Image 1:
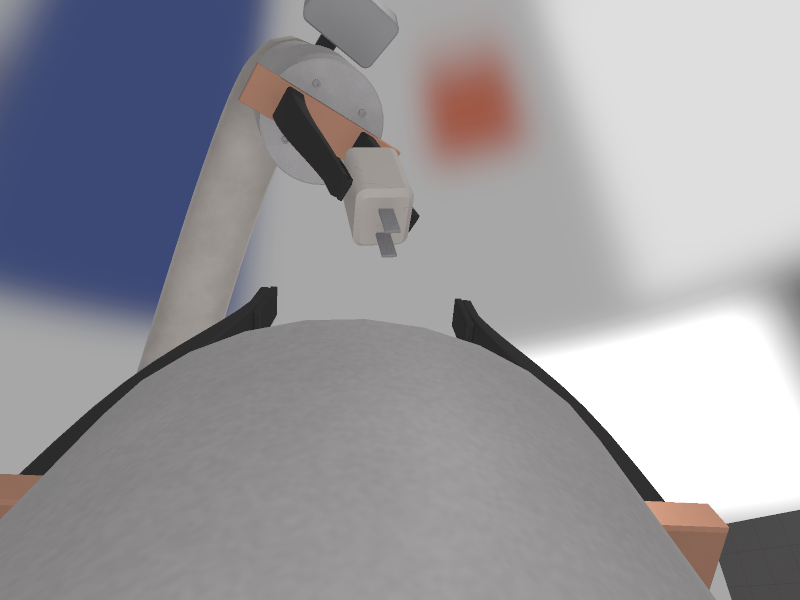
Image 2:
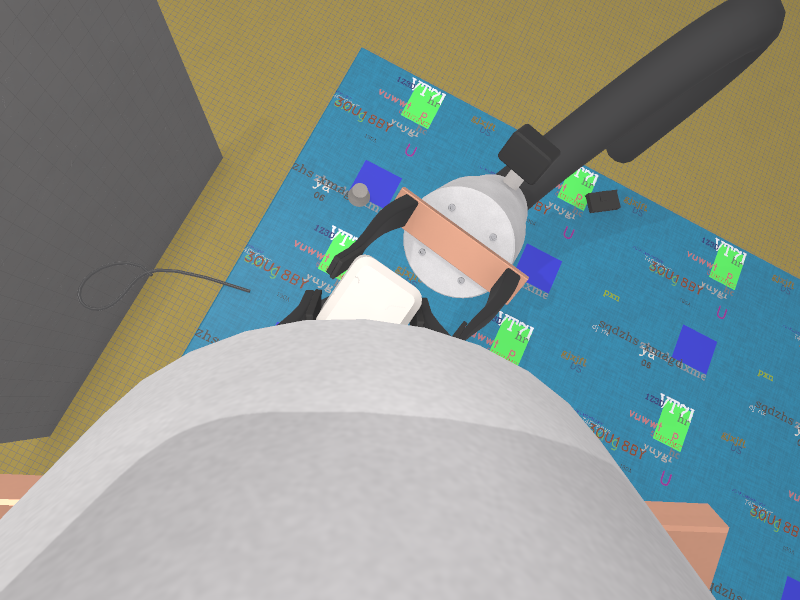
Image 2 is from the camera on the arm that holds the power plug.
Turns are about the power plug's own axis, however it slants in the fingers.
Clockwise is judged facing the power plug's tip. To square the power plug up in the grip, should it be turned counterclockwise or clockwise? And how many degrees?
31 degrees clockwise
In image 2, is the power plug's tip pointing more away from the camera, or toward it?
away
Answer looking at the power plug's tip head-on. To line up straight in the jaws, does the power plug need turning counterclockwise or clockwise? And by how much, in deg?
31 degrees clockwise
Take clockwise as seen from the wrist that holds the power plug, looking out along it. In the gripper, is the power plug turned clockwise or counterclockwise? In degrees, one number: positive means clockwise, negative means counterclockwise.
31
